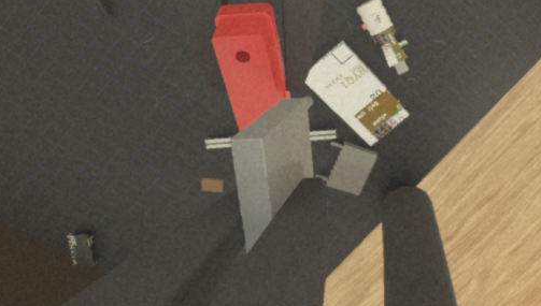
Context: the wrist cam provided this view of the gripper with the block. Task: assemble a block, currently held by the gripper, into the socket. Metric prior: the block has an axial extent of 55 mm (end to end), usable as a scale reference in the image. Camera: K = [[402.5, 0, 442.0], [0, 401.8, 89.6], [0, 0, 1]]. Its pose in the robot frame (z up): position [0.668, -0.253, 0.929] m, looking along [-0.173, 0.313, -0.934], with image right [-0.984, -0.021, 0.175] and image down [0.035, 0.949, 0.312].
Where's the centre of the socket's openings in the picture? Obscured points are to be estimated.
(255, 105)
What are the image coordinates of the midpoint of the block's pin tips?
(312, 153)
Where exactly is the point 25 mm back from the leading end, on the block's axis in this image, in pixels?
(292, 181)
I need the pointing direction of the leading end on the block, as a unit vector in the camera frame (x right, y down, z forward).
[-0.03, -0.25, 0.97]
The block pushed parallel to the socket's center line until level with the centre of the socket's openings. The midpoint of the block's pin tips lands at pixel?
(312, 132)
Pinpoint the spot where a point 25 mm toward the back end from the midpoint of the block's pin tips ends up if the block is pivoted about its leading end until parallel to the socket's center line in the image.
(313, 199)
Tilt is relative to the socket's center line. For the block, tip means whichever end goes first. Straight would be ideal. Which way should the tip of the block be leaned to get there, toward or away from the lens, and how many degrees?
Toward the lens, 17.6°
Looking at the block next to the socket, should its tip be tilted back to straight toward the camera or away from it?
Its tip should be tilted back toward the camera.
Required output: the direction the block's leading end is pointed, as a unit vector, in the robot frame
[-0.15, 0.06, -0.99]
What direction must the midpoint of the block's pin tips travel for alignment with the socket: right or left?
Left
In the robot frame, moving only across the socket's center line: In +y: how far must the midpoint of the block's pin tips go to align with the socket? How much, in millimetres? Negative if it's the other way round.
-16
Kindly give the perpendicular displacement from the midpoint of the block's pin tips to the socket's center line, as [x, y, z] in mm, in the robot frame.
[19.9, -16.1, 7.0]
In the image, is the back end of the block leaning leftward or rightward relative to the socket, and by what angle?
Leftward, 17.7°
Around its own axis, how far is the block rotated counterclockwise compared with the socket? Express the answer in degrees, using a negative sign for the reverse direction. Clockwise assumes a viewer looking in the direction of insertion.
0.0
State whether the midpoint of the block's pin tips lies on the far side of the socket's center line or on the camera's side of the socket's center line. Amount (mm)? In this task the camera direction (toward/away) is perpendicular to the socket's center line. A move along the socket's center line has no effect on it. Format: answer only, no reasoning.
13 mm to the far side
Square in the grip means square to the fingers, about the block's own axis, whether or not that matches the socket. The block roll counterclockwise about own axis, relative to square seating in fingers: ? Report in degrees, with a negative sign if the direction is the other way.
0.0
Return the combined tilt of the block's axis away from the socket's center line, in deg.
24.8
